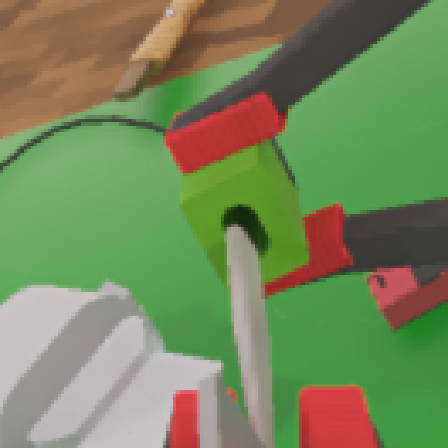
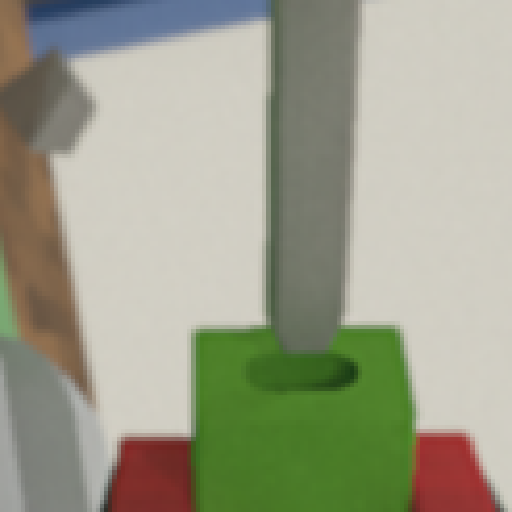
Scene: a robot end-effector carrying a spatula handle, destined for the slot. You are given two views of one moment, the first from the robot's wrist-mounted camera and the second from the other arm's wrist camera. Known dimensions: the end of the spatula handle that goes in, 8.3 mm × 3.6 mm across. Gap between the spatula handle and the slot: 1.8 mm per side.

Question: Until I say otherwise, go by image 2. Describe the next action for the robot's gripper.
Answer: Turn the spatula handle 3 degrees clockwise, as seen from its back end. Then slide it straight in.
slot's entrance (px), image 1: (245, 232)
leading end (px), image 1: (241, 237)
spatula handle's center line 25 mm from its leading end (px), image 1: (246, 289)
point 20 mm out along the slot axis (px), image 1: (248, 273)
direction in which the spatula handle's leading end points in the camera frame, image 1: [-0.03, -0.45, 0.89]
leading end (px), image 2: (304, 346)
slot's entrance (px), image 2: (300, 371)
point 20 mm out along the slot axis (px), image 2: (305, 198)
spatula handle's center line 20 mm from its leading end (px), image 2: (310, 172)
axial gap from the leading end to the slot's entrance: 2.6 mm
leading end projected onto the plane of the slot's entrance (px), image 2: (304, 367)
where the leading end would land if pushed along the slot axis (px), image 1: (240, 232)
